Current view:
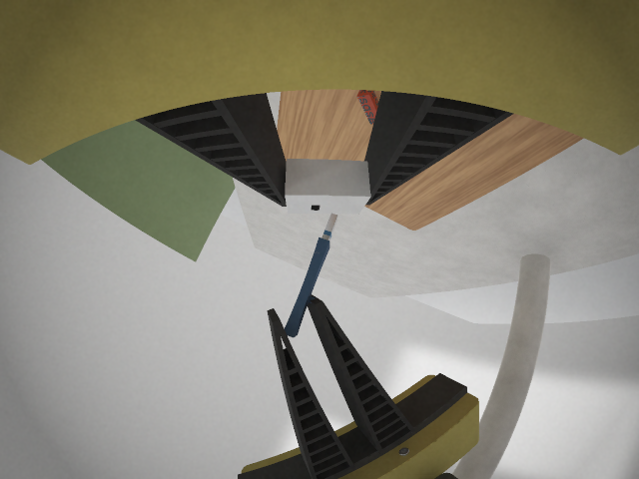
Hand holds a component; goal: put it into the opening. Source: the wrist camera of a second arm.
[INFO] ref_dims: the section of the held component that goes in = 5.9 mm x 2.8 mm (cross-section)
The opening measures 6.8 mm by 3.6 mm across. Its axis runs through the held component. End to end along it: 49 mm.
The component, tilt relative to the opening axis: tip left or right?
right
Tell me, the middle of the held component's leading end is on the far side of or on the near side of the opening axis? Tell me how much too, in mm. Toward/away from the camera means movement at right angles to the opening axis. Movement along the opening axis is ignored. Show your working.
Tip at (334, 216), opening at (315, 207)
Gap along the axis ≈ 5.7 mm
Pushed straight in, it lands at (334, 203)
Its miss has a component of 4.1 px to the near side
Scale that way ≈ 0.83 px/mm
Offset = 4.1 / 0.83 = 4.9 mm
=> 4.9 mm to the near side
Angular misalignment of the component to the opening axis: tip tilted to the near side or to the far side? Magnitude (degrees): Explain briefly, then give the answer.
If it were straight, the component would be seen about 72° from end-on
It's seen about 70° from end-on
Its tail end leans 72 - 70 = 2° to the near side, so its tip points to the far side
=> 2 degrees to the far side
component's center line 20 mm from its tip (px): (317, 262)
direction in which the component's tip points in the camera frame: [0.34, -0.90, 0.26]
